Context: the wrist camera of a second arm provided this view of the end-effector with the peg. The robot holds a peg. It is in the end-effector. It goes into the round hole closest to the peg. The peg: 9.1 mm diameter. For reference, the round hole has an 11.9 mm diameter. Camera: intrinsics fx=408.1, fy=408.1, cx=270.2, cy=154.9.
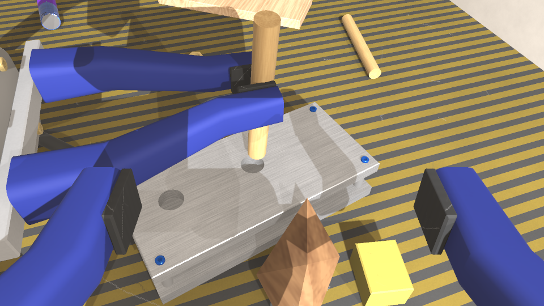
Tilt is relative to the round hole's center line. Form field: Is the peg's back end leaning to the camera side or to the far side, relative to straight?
The back end leans 9.3° to the camera side.
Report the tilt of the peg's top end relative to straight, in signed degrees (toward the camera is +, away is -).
+9.3°
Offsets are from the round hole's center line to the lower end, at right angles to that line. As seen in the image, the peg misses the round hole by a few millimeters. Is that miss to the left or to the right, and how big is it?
To the right, 2 mm
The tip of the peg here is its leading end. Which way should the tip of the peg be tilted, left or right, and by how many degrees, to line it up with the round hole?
Right, 2.2 degrees
